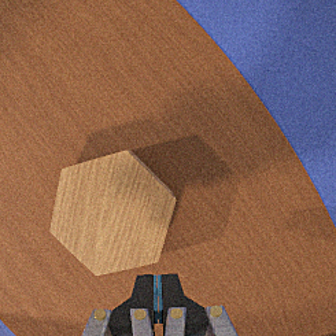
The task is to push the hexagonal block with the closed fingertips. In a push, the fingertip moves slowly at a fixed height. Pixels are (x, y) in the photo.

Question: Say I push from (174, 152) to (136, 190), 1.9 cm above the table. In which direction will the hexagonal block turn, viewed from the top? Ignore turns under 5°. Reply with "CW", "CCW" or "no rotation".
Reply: no rotation
